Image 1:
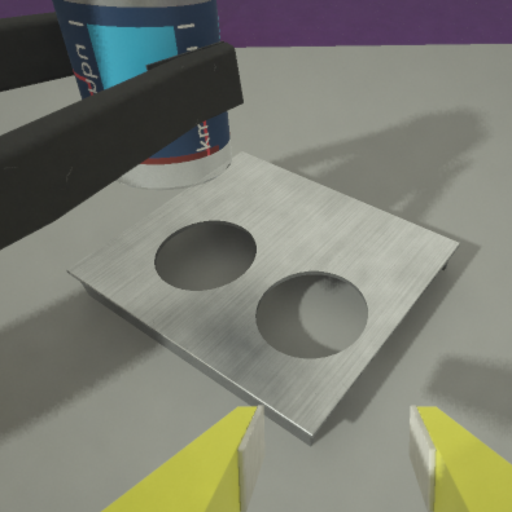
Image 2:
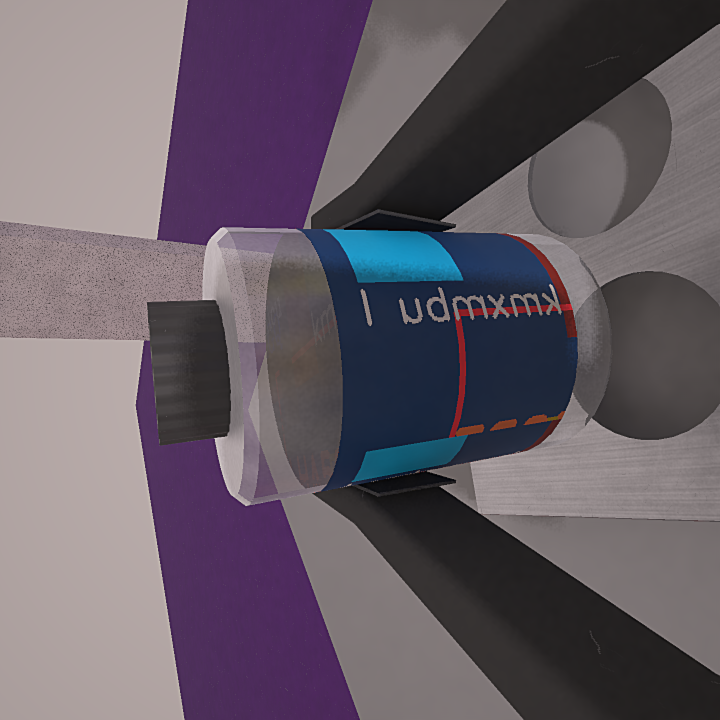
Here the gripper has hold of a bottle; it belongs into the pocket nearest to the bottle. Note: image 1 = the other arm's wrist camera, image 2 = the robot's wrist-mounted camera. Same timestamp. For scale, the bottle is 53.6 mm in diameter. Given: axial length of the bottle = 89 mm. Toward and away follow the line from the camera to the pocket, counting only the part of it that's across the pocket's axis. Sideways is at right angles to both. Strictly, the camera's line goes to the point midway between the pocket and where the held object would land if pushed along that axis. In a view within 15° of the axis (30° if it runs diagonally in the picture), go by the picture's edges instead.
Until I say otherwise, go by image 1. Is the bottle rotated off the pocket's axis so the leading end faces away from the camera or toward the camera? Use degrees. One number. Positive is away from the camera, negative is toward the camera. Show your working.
If it were straight, the bottle would be seen about 59° from end-on
It's seen about 66° from end-on
Its back end leans 66 - 59 = 7° away from the camera, so its leading end points toward the camera
Answer: -7

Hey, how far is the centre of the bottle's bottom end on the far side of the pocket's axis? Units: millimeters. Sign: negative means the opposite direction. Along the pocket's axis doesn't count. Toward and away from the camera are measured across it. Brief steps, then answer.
Image 1: leading end at (170, 163), pocket at (206, 253)
Image 2: leading end at (528, 341), pocket at (637, 355)
Let g be the gap along the axis, d the offset away from image 1's camera, and s the offset to the right in image 1
s ≈ -3.4 mm
In image 1 it looks 41.2 mm out along the axis: 0.75 g + 0.67 d + 0.01 s = 41.2
In image 2 it looks -3.4 mm across the axis (down is positive): 0.95 d - 0.32 s = -3.4
Solving: g = 59.2 mm, d = -4.7 mm
Answer: -4.7

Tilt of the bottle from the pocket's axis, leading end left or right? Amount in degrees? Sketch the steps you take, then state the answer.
Leading end at (170, 163)
50 mm back along its center line: (144, 32)
If it were straight, that would be at (129, 39)
The difference has a component of 16.5 px right
At about 2.9 px/mm, that's 16.5 / 2.9 = 5.7 mm
Its back end leans asin(5.7 / 50) = 7° that way, so its leading end points left
Answer: left, 7 degrees
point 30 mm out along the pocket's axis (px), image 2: (581, 355)
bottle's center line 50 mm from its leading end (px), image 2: (348, 357)
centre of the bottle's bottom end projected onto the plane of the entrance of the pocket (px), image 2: (652, 345)
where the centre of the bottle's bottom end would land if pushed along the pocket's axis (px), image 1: (201, 260)

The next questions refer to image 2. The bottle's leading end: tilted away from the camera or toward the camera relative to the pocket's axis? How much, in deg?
toward, 8 degrees
